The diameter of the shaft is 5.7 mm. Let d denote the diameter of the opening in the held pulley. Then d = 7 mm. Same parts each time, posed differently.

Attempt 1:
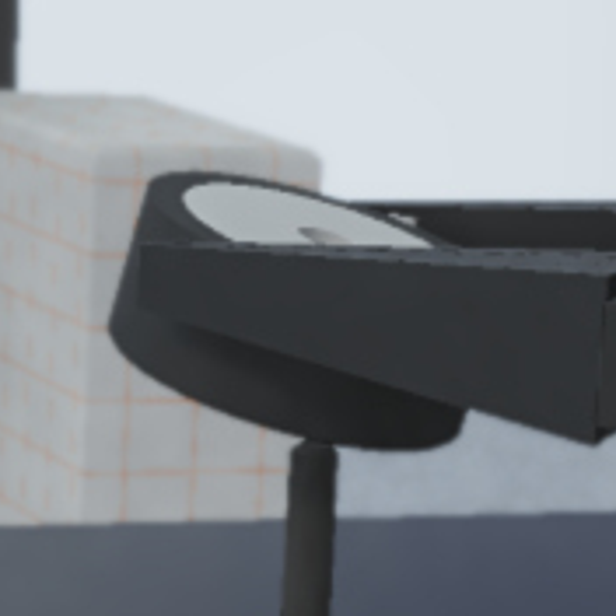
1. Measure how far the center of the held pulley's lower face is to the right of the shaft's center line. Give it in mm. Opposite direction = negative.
-3.8

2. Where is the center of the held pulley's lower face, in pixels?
(284, 382)

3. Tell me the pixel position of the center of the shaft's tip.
(314, 444)

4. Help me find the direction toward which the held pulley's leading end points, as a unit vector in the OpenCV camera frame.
[-0.31, 0.90, 0.30]

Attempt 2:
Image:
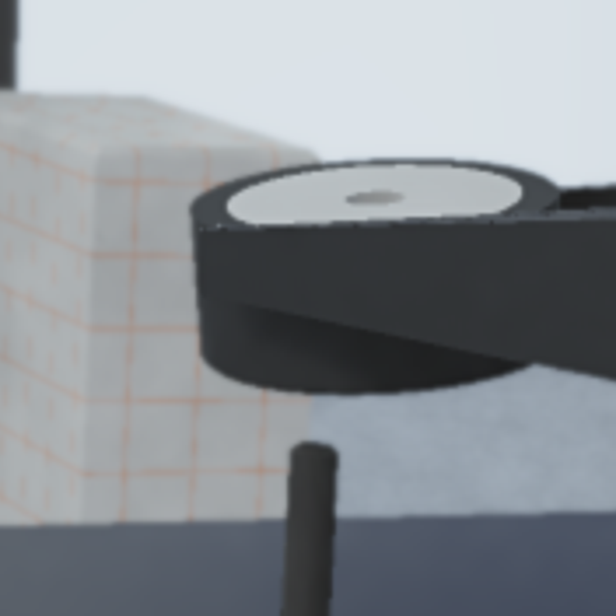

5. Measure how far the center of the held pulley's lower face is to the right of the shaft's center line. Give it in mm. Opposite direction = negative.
+7.2

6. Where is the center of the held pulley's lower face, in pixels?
(383, 347)

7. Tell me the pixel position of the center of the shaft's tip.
(314, 444)

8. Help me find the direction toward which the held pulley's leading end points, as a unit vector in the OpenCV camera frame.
[0.03, 0.94, 0.33]

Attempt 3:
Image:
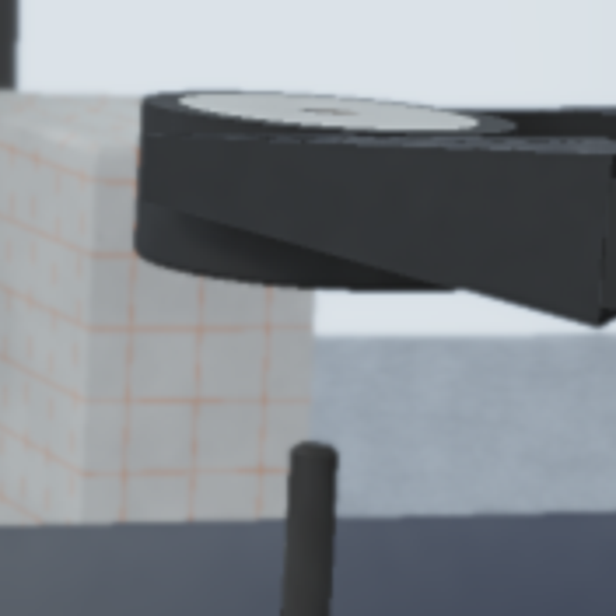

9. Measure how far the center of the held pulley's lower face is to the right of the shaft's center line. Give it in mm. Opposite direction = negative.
-0.5

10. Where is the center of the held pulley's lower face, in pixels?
(319, 267)

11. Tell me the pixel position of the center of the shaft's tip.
(314, 444)

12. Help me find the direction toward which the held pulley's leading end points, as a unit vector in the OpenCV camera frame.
[-0.08, 0.97, 0.22]

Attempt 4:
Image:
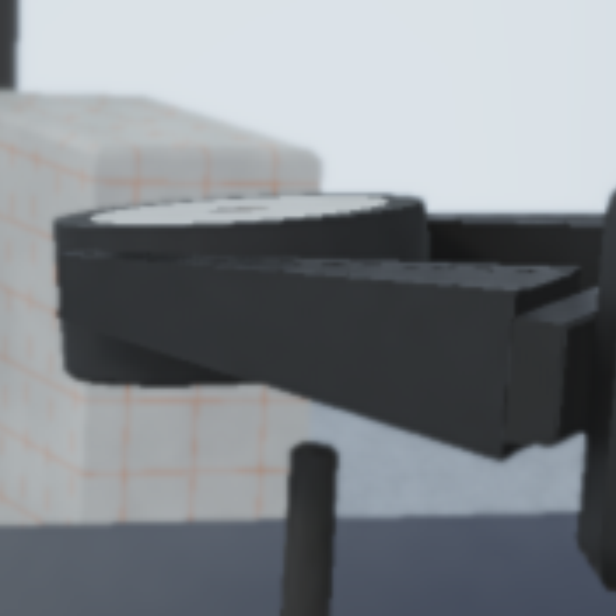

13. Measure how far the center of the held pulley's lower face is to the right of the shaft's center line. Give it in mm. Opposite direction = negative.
-7.7

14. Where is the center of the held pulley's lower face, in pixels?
(250, 364)

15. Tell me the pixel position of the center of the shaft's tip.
(314, 444)

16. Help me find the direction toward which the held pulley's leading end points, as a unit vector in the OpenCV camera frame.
[0.05, 0.98, 0.19]

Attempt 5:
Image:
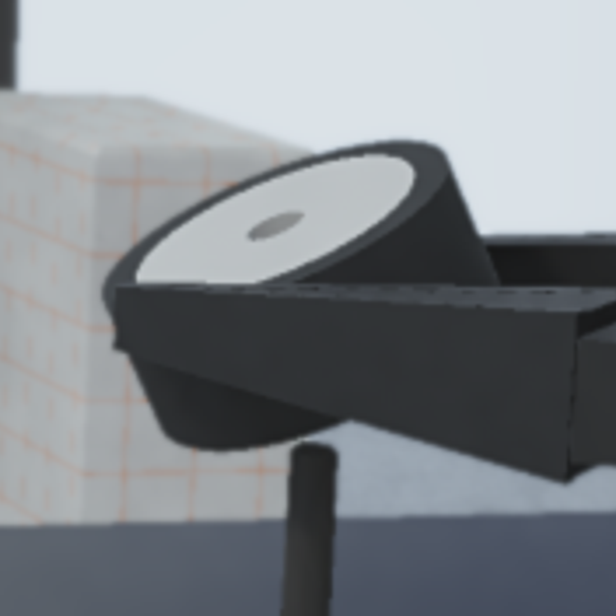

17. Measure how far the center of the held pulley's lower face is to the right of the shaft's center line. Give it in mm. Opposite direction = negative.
+1.6

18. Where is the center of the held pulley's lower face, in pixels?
(333, 362)

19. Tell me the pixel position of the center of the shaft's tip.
(314, 444)

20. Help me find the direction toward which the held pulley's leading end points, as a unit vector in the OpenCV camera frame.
[0.34, 0.84, 0.42]

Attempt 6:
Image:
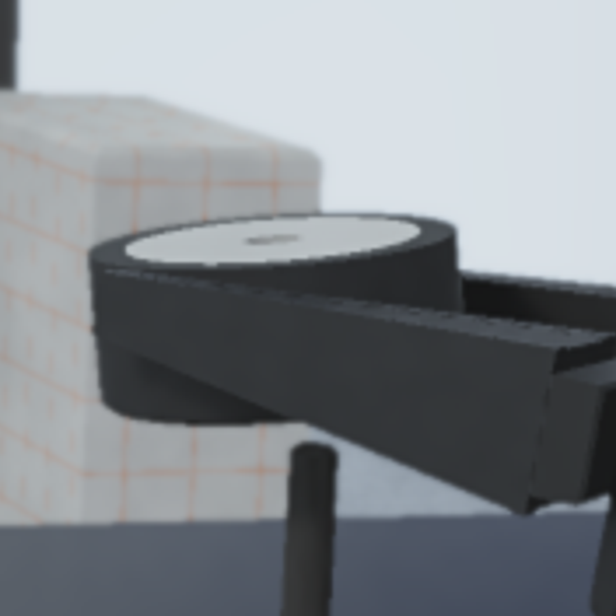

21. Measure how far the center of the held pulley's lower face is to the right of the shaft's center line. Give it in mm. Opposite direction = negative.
-3.7

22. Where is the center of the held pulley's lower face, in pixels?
(284, 392)

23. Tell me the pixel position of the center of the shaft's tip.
(314, 444)

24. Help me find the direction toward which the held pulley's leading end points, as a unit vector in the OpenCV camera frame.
[0.05, 0.97, 0.25]

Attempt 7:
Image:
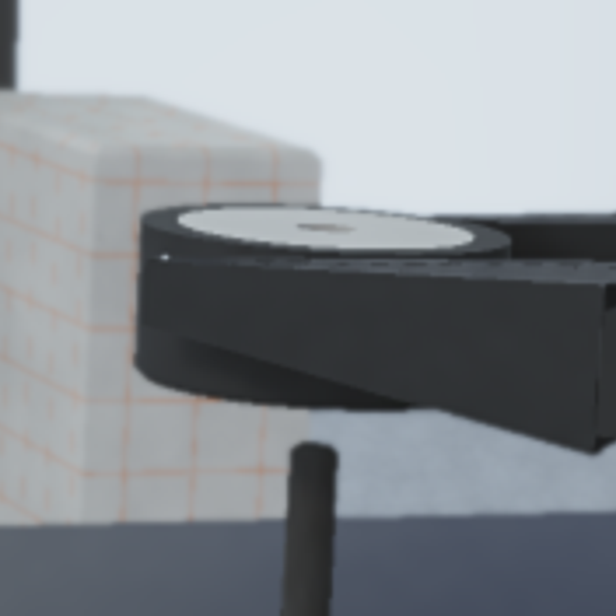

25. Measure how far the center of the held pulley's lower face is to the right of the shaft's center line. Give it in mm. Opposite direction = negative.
0.0

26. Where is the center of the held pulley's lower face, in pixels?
(318, 381)

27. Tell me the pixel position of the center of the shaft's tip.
(314, 444)

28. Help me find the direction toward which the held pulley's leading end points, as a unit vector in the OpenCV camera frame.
[-0.07, 0.97, 0.22]

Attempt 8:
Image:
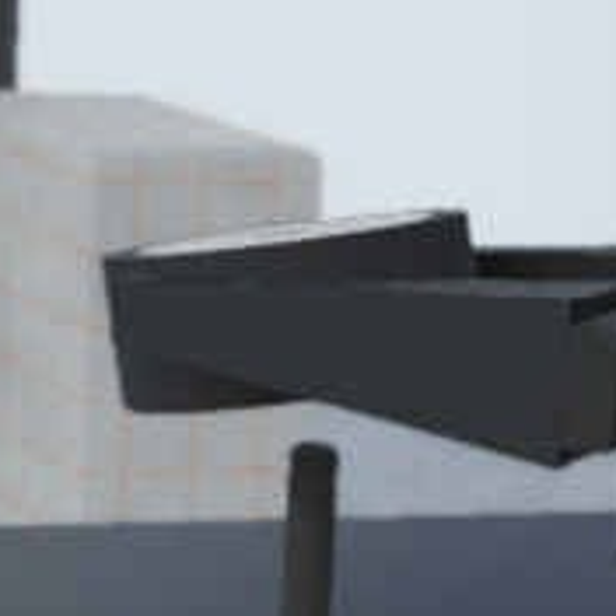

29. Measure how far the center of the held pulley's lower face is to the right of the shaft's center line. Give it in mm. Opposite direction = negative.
-1.3

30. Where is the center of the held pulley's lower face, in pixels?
(306, 386)

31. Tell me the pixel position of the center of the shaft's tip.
(314, 444)

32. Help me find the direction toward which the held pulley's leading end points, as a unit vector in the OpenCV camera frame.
[0.12, 0.98, 0.16]
